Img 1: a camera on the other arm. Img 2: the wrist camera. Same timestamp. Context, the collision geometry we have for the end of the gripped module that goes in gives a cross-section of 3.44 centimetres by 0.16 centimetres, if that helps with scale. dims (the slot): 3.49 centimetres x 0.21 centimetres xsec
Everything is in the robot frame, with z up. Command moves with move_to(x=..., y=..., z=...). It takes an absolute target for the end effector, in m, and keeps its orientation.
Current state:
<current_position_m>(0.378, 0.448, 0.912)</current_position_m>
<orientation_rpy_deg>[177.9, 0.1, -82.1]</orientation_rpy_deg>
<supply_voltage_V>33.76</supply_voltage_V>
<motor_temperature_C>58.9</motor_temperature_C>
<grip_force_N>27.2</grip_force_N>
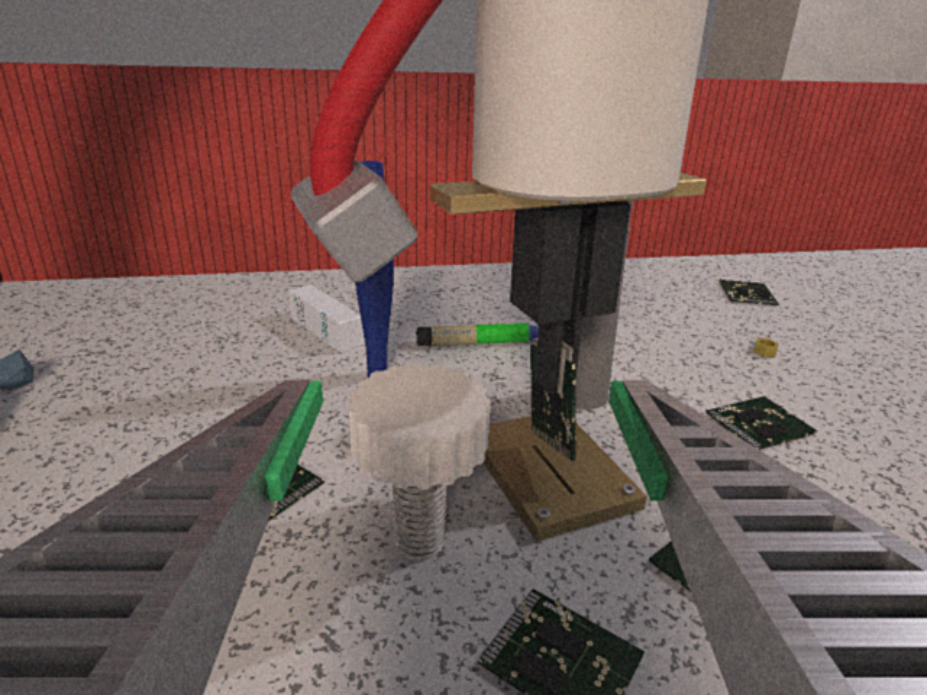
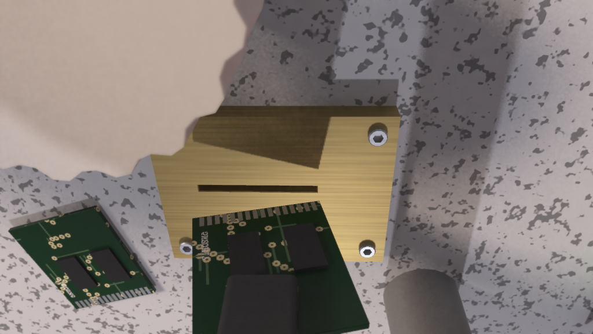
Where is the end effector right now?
(0.378, 0.448, 0.912)
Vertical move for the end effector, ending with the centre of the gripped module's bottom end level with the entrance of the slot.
move_to(x=0.378, y=0.448, z=0.901)
